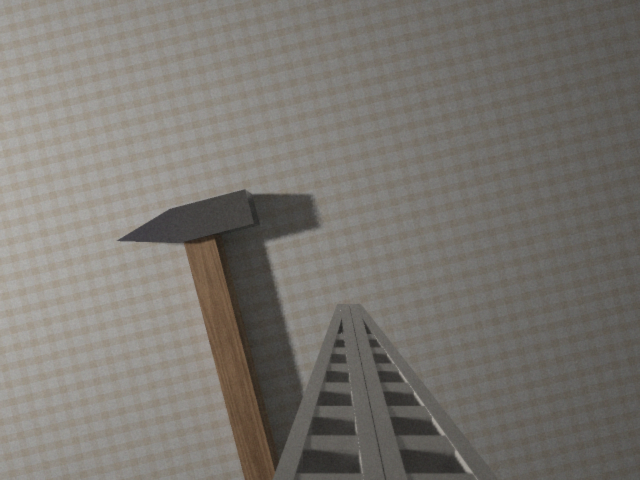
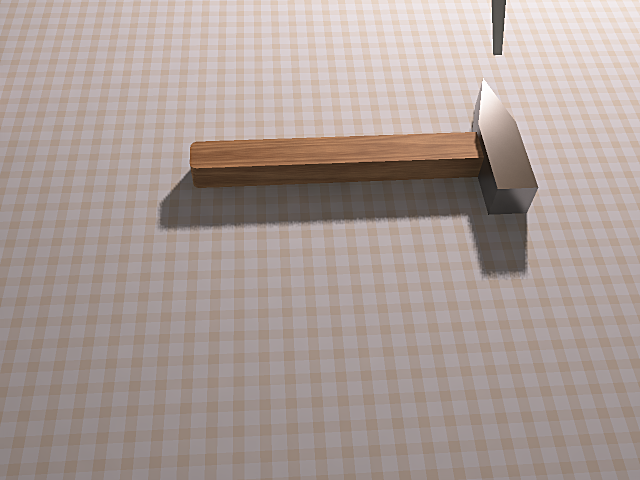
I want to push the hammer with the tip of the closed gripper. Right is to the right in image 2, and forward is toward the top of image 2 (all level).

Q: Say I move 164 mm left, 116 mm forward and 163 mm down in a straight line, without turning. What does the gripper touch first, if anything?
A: Nothing
